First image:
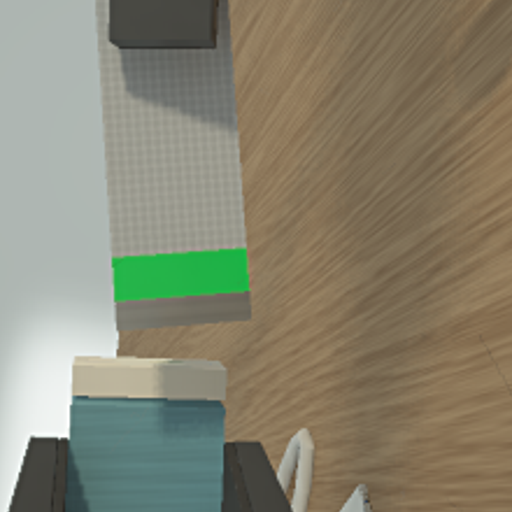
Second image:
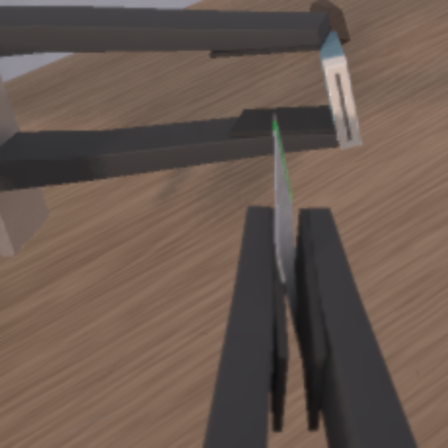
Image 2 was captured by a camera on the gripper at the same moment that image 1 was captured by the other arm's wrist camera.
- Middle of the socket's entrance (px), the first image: [148, 361]
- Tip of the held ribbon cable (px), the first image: [184, 325]
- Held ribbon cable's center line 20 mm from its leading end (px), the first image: [174, 180]
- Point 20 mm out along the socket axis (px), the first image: [154, 234]
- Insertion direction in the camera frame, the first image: [-0.05, 1.00, -0.06]
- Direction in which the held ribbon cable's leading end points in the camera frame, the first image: [0.07, 1.00, -0.05]
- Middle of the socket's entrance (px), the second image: [344, 108]
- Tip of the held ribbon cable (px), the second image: [282, 149]
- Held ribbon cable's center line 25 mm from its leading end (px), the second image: [284, 201]
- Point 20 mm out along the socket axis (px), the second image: [356, 149]
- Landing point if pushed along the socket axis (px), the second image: [280, 132]
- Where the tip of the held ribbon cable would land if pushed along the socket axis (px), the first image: [181, 387]
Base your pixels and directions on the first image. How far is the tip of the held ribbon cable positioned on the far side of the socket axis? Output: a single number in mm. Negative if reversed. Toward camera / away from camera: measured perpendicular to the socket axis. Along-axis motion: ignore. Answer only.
-17
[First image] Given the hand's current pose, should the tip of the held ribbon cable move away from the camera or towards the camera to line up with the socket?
Away
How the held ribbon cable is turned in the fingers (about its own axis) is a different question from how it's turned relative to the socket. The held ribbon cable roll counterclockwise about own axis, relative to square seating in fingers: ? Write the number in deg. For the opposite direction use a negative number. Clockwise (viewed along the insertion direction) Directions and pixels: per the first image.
15
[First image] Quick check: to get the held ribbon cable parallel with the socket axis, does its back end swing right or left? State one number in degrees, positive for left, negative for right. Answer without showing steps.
-7
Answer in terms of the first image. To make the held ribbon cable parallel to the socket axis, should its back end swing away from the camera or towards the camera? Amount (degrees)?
1° away
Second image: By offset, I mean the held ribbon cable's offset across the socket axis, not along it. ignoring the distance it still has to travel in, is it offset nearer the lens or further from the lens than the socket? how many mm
further from the lens, 3 mm
